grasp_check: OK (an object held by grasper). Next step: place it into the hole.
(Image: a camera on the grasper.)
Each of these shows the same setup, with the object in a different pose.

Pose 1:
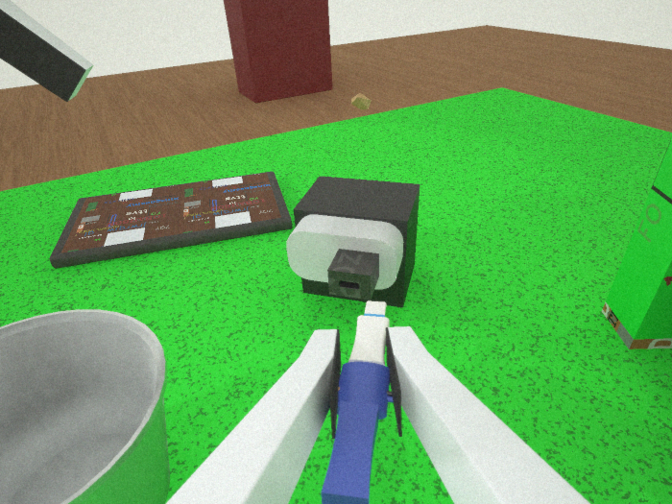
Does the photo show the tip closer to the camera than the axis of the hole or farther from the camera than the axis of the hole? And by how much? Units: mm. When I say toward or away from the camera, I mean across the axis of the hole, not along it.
4.1 mm closer
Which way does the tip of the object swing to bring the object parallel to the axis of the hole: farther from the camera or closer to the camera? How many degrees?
7° closer
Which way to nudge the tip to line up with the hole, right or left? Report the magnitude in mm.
10.7 mm left

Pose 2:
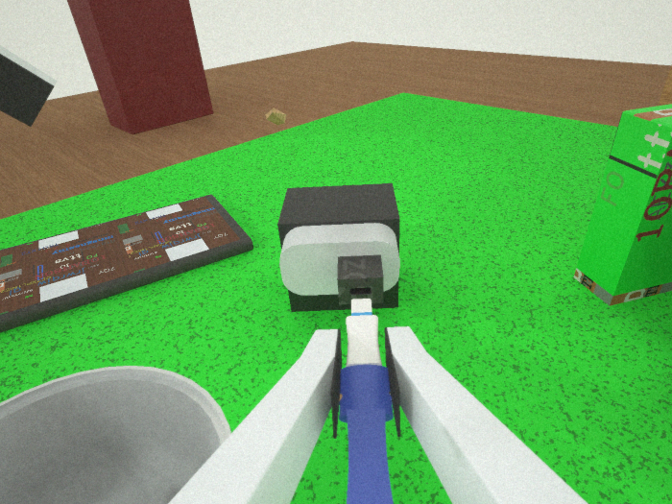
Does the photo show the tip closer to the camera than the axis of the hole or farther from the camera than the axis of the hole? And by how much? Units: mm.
0.0 mm
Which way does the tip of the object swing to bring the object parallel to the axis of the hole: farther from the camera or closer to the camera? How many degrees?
0°
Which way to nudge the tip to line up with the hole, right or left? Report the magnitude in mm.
0.0 mm

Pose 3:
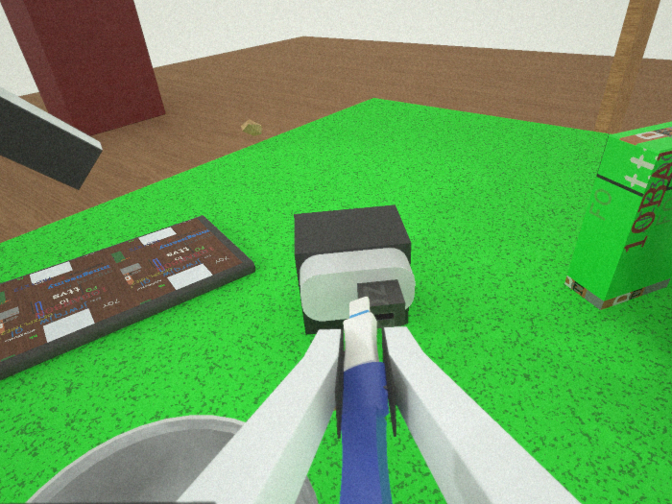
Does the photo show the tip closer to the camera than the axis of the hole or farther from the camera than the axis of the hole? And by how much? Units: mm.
13.4 mm closer
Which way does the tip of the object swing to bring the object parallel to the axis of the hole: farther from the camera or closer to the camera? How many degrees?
2° closer
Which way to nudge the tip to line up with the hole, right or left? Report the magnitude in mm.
6.8 mm right

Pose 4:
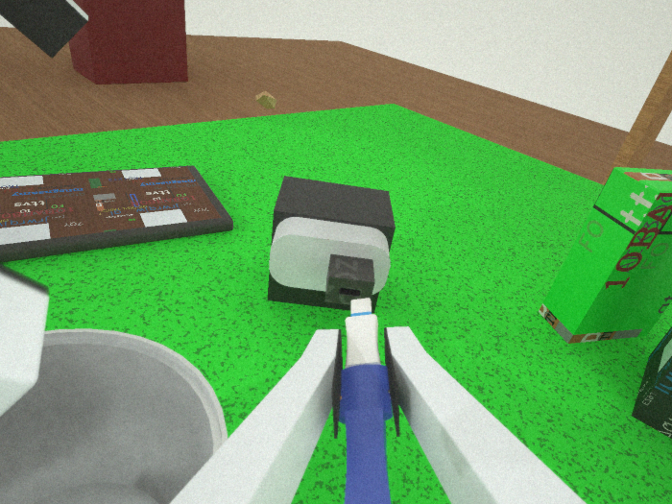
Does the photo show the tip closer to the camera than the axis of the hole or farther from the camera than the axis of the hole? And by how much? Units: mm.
0.2 mm closer
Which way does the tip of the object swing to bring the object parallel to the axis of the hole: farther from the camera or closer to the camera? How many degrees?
0°
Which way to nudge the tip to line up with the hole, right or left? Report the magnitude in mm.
3.6 mm left

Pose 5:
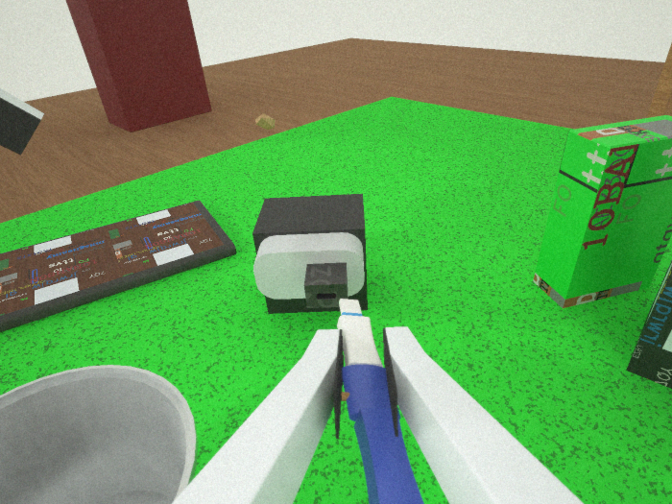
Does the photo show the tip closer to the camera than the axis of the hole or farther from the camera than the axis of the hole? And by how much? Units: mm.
10.0 mm closer
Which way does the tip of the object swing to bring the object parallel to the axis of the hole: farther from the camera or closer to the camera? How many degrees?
1° closer
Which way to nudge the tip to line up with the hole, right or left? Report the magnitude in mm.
7.7 mm left
